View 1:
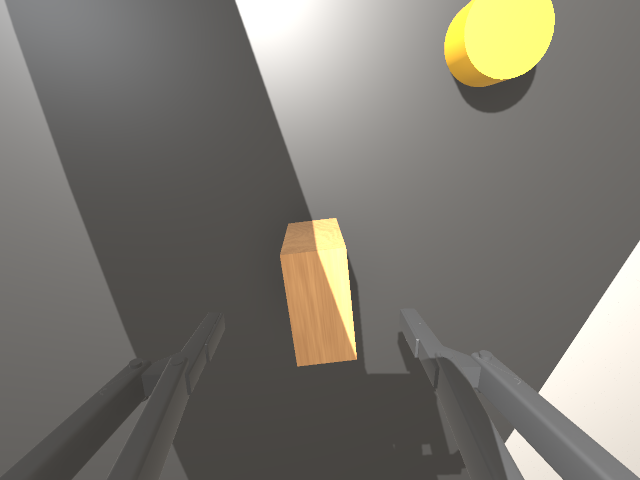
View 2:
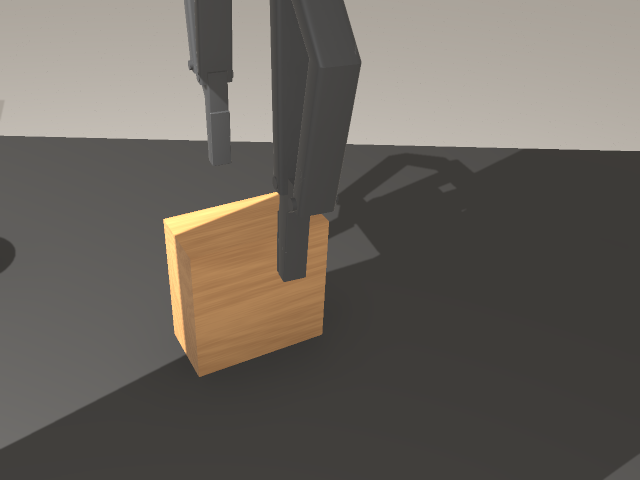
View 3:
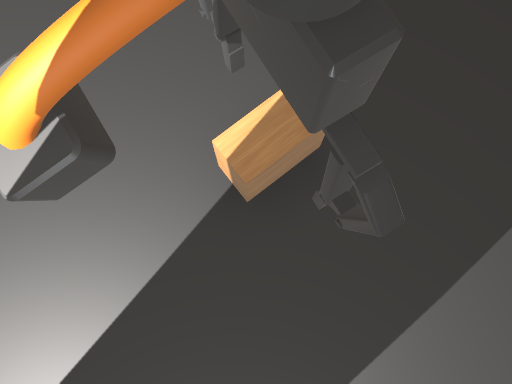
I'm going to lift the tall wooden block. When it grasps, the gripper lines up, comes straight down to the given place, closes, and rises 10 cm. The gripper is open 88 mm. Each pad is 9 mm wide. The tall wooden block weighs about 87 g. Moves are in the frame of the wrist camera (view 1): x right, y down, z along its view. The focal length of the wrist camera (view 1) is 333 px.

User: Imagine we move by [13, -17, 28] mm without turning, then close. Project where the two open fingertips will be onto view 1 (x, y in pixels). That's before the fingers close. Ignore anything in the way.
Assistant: [260, 279] and [410, 277]

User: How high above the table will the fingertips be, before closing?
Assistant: 44 mm

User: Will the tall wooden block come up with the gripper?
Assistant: Yes

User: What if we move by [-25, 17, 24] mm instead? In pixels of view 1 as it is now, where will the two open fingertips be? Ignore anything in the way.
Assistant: [193, 340] and [346, 337]

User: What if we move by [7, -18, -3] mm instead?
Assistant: [236, 285] and [415, 282]

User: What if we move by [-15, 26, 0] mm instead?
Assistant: [195, 372] and [370, 368]

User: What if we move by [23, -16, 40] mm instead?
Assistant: [279, 279] and [420, 276]

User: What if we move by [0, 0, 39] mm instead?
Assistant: [242, 305] and [384, 302]

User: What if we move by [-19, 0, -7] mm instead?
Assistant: [179, 324] and [362, 320]
